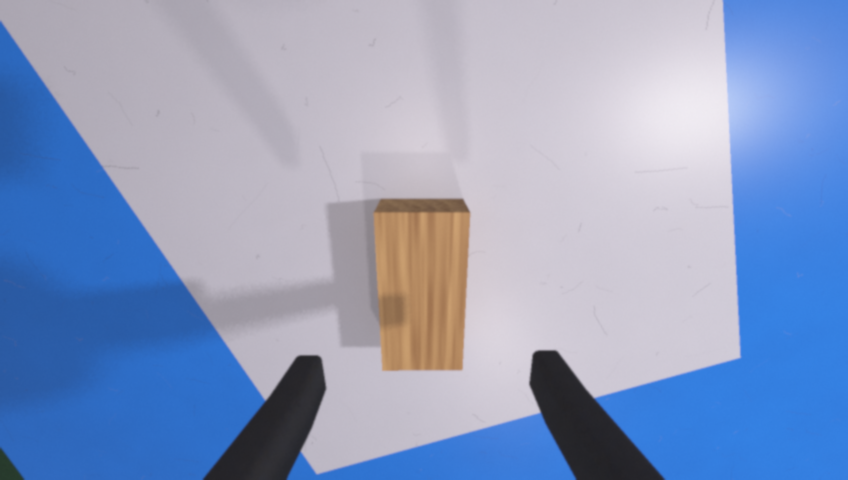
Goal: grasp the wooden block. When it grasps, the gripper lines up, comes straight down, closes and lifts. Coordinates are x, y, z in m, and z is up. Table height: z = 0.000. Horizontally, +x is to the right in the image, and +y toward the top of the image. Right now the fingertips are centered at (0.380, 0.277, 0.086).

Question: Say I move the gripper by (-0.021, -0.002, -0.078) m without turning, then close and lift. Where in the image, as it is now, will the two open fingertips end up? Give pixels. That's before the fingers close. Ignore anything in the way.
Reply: (325, 280) and (452, 277)

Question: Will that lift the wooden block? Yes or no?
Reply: No
